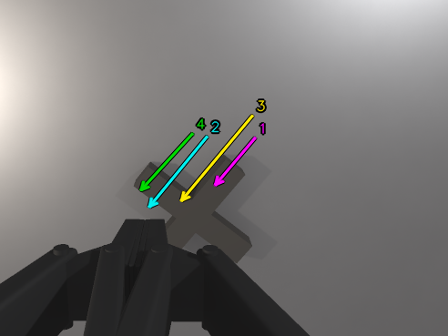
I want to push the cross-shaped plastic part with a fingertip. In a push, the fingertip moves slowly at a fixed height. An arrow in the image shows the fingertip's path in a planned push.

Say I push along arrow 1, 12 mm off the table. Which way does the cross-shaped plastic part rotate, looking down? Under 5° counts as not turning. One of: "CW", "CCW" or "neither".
neither
